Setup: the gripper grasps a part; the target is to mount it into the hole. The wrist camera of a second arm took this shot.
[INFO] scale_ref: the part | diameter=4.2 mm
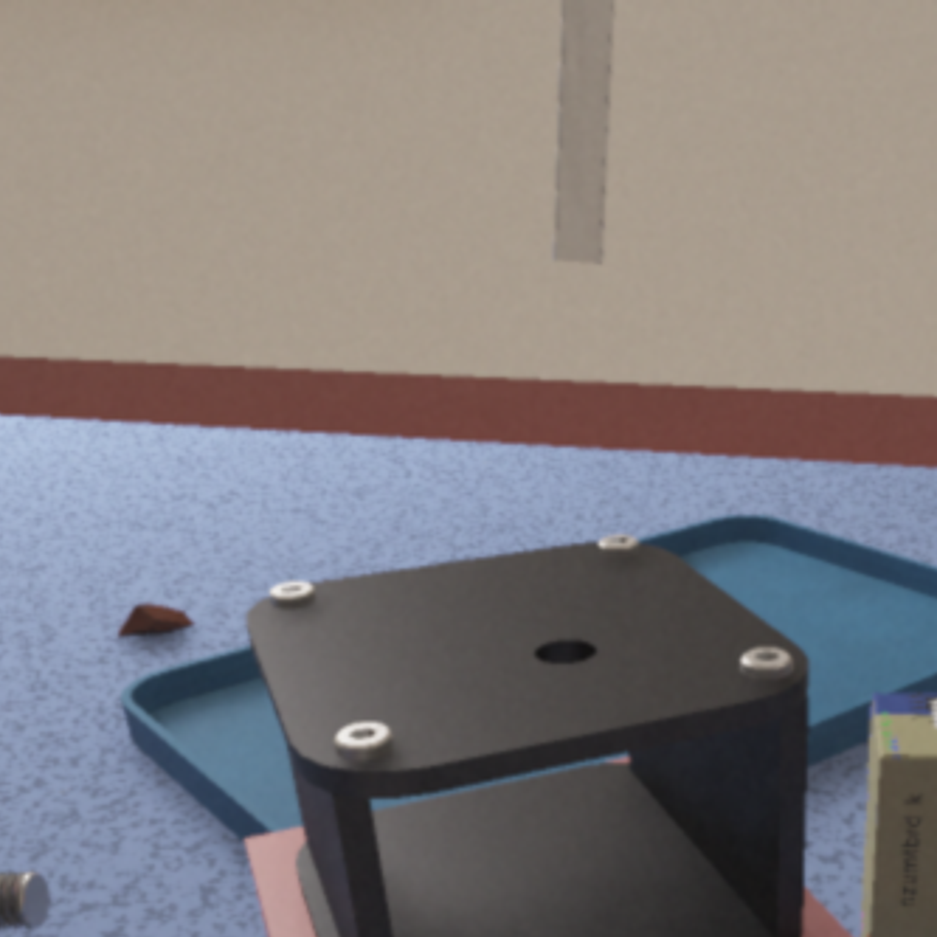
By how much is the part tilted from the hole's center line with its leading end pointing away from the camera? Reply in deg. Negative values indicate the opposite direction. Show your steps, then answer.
If it were straight, the part would be seen about 84° from end-on
It's seen about 89° from end-on
Its rear end leans 89 - 84 = 5° away from the camera, so its leading end points towards the camera
Final answer: -5
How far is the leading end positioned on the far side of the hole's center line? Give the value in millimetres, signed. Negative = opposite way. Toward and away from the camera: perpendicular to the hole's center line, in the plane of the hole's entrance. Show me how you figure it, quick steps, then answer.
Leading end at (577, 261), hole at (565, 651)
Gap along the axis ≈ 35.0 mm
Pushed straight in, it lands at (601, 646)
Its miss has a component of 3.0 px away from the camera
Scale that way ≈ 3.89 px/mm
Offset = 3.0 / 3.89 = 0.8 mm
Final answer: +0.8
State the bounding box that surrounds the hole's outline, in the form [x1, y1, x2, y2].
[534, 639, 597, 664]
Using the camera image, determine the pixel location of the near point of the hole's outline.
(566, 664)
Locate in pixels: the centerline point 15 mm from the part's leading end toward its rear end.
(585, 59)
